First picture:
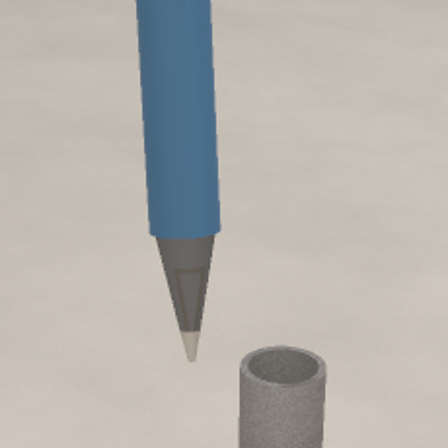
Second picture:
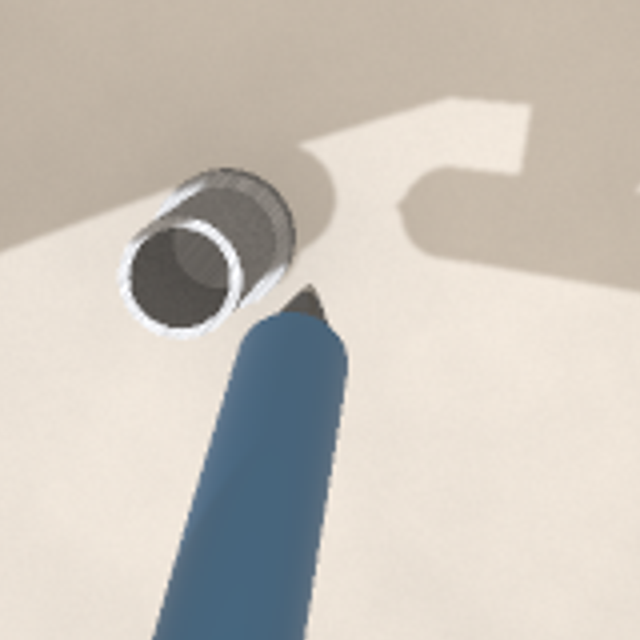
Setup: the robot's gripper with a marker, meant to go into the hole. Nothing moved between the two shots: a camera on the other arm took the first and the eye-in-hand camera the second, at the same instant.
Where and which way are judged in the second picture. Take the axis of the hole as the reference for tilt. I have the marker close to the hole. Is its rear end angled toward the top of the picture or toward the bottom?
Bottom
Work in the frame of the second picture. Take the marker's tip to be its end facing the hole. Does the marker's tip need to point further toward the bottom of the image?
Yes
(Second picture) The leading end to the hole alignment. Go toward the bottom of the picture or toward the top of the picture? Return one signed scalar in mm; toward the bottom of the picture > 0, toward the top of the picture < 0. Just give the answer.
-1.2
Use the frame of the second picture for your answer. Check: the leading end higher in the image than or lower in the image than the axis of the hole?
Lower
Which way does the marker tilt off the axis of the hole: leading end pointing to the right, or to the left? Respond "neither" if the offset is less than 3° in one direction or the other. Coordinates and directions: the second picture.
neither
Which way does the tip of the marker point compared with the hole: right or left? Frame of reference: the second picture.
Left
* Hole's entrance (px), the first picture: [283, 366]
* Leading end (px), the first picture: [191, 361]
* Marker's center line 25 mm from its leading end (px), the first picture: [184, 221]
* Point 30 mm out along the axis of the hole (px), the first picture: [288, 208]
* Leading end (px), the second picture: [310, 288]
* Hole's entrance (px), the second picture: [179, 278]
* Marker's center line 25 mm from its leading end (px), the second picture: [291, 370]
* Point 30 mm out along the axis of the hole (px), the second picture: [126, 326]
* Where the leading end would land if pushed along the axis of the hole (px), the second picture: [311, 287]
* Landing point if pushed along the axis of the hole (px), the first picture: [191, 366]
